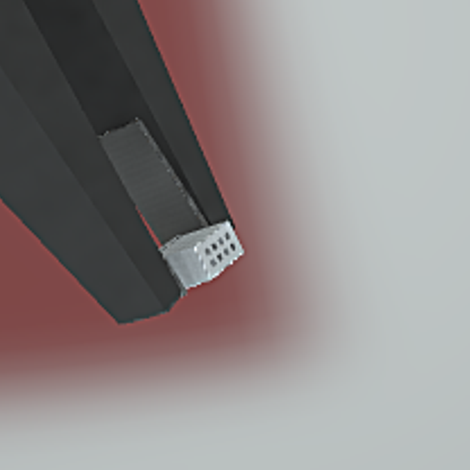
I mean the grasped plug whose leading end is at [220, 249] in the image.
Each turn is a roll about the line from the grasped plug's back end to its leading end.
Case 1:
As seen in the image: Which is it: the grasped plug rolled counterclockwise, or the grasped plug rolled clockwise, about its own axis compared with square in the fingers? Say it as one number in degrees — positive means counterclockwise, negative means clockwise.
-9
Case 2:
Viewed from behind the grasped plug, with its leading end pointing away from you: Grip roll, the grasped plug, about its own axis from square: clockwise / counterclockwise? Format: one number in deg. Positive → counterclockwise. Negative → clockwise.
9
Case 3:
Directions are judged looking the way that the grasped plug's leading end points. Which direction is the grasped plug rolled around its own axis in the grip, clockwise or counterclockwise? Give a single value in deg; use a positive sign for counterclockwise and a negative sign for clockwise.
9
